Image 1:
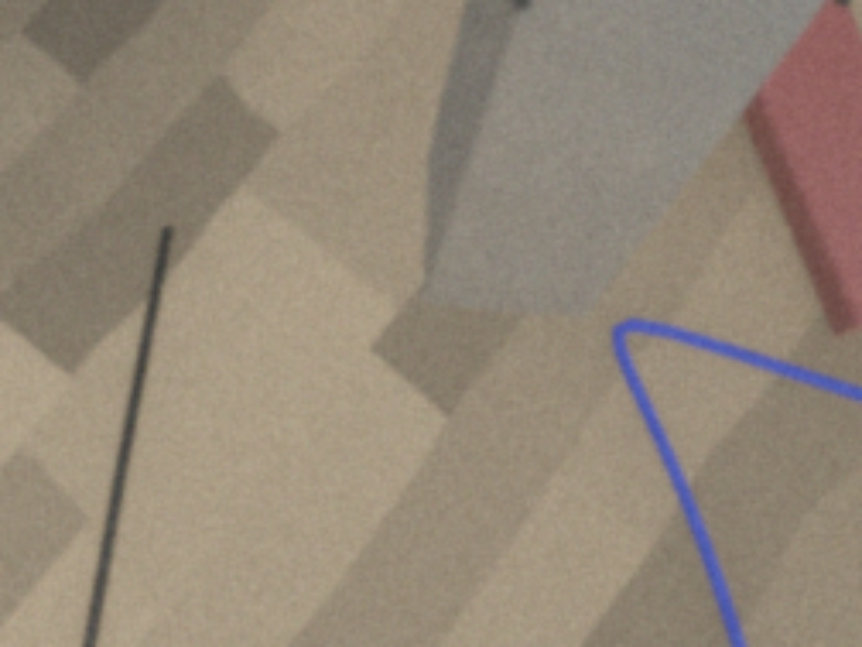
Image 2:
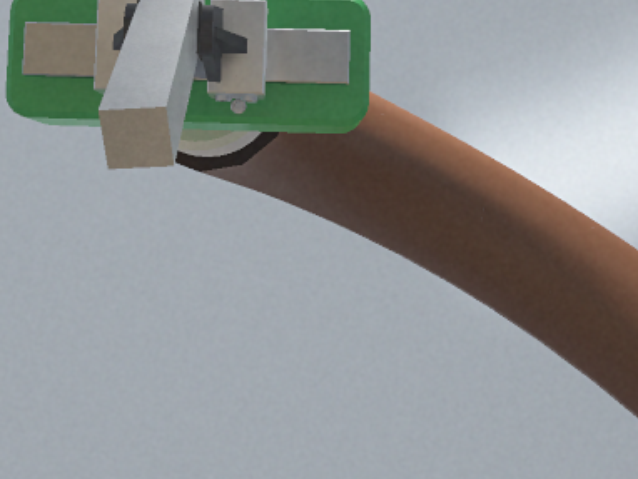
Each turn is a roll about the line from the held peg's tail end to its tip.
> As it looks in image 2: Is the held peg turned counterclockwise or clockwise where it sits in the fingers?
counterclockwise
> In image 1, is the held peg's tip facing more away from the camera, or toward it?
away
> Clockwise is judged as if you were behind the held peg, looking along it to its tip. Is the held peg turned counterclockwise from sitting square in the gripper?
no
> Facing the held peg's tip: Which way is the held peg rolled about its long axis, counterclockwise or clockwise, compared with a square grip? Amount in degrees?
5° counterclockwise
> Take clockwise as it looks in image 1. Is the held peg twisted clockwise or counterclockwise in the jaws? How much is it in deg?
5° clockwise
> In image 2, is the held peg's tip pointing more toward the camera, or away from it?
toward
